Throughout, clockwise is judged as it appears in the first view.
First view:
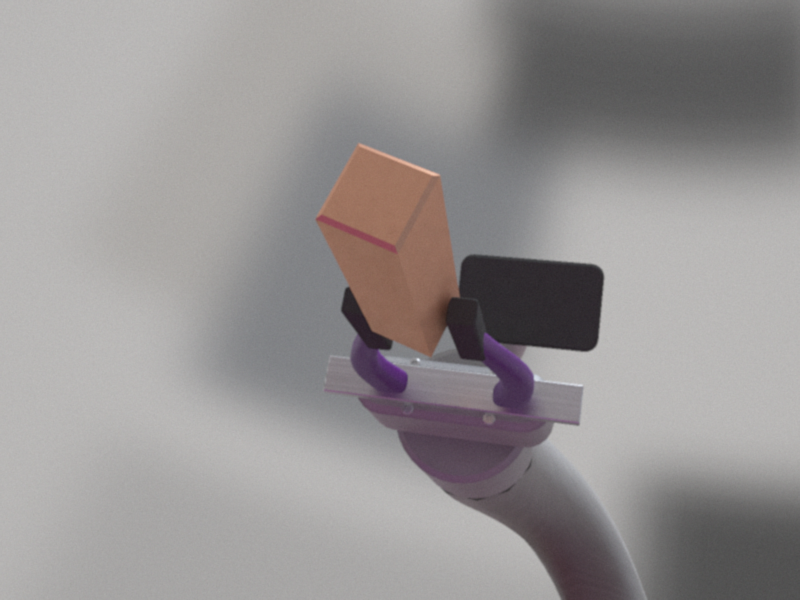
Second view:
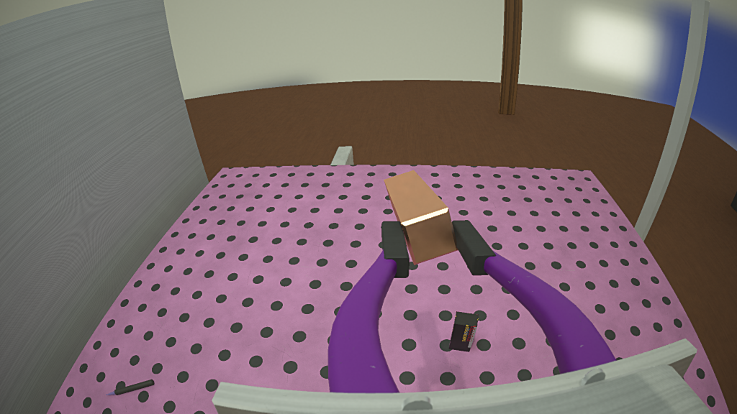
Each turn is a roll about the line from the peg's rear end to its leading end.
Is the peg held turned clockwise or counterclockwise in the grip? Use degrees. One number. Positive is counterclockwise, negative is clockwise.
-17
